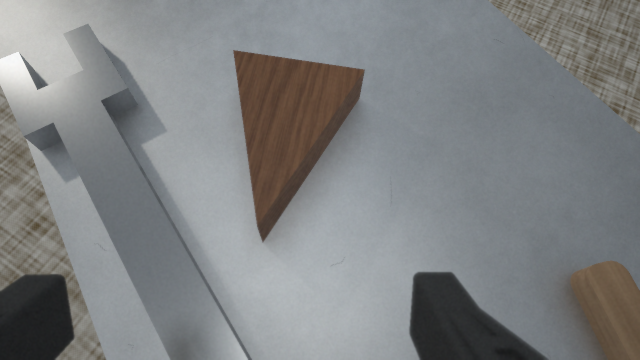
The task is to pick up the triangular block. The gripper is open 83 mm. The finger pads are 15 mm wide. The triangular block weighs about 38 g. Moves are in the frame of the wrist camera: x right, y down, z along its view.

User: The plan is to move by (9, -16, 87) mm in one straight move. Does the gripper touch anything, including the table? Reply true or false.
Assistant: true

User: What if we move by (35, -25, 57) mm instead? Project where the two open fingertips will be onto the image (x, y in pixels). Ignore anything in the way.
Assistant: (255, 195) and (467, 195)
